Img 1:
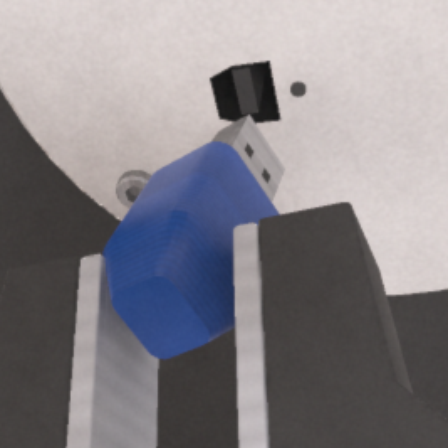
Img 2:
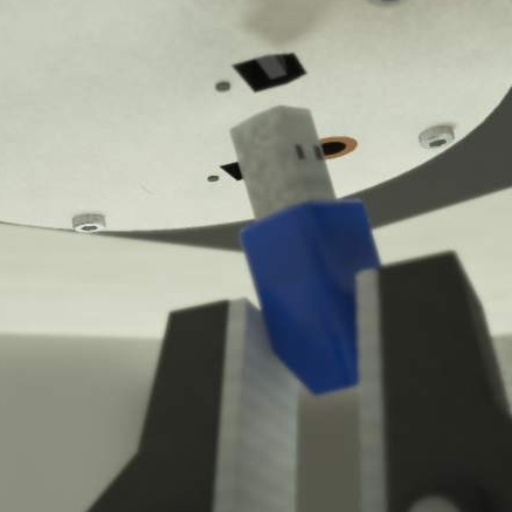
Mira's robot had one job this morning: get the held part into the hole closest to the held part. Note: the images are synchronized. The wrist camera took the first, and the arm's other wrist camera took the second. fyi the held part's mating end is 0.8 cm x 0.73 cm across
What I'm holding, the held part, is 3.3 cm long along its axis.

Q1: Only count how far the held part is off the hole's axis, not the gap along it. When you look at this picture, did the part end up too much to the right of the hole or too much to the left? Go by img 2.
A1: left
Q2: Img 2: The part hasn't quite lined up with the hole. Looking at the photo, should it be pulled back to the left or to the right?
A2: It should be pulled back to the right.
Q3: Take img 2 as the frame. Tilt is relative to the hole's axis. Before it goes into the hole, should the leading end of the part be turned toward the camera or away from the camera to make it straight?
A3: away
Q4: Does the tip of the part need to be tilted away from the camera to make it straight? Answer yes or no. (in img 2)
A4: yes
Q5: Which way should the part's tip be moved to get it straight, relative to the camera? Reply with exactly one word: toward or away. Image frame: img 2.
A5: away
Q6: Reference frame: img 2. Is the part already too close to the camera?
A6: Yes
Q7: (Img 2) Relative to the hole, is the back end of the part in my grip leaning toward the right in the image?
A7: Yes
